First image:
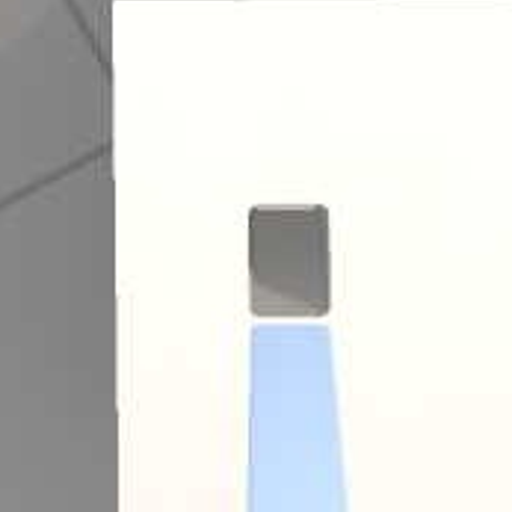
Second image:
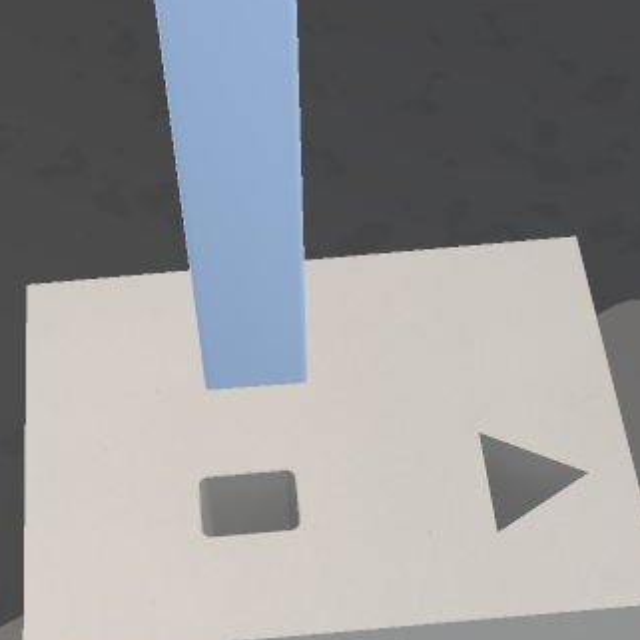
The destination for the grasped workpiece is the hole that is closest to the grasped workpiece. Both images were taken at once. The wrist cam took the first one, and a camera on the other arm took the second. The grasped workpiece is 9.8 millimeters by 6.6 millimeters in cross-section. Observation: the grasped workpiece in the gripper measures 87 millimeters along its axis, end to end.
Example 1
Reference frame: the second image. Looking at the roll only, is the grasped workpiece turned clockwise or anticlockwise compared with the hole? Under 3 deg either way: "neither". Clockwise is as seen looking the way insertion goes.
neither
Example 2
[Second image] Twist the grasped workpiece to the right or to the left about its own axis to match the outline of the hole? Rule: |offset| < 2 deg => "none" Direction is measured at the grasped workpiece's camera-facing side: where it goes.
none
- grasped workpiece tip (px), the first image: (290, 383)
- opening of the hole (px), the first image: (289, 261)
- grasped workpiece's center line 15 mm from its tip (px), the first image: (293, 454)
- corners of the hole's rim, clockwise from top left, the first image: (248, 205), (328, 204), (330, 317), (249, 317)
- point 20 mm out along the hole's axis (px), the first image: (291, 330)
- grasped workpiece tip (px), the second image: (254, 358)
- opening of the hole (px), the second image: (249, 502)
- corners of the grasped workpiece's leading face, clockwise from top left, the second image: (202, 334), (302, 326), (307, 382), (205, 390)
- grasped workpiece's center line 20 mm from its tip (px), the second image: (243, 221)
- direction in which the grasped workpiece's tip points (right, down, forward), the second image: [0.05, 0.55, 0.84]
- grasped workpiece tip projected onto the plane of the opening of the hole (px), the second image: (265, 502)
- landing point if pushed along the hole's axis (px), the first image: (287, 280)
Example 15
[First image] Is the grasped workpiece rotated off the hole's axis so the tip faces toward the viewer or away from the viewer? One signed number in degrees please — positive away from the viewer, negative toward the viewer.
0
